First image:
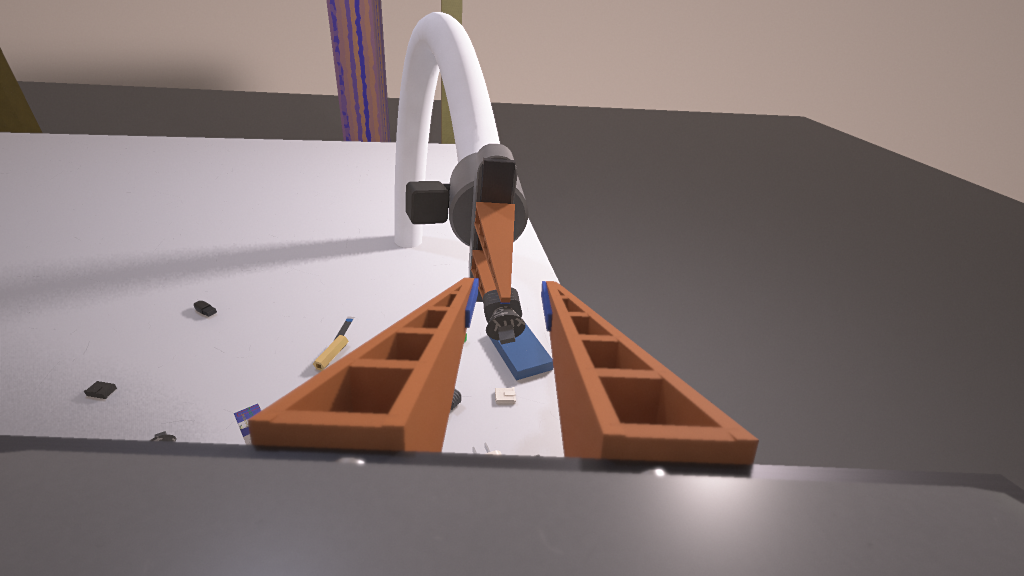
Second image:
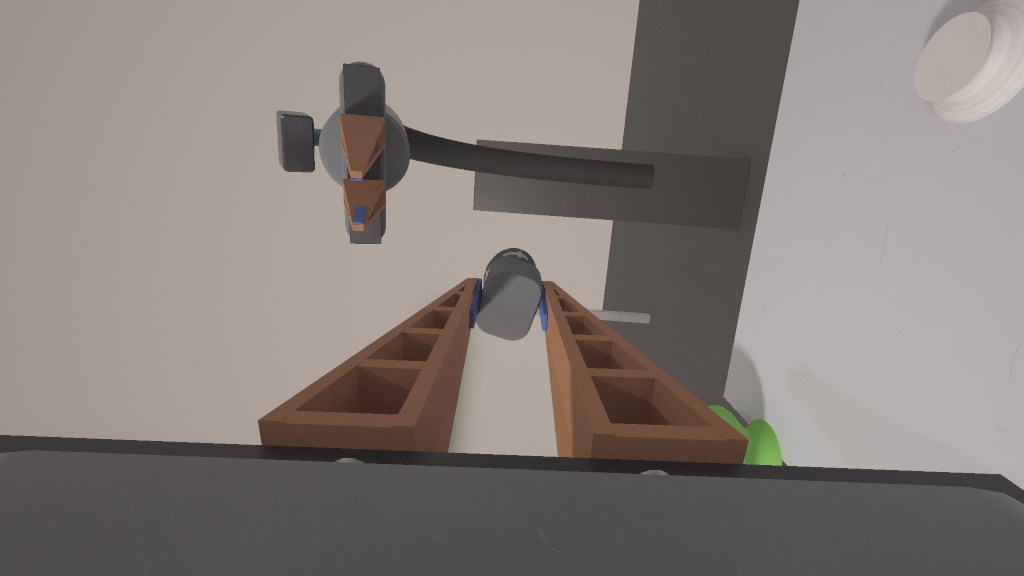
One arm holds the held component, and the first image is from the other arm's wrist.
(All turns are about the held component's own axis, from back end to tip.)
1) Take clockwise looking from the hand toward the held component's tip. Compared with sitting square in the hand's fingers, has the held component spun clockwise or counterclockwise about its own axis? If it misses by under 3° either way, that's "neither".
Clockwise

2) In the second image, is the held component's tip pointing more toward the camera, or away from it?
Away
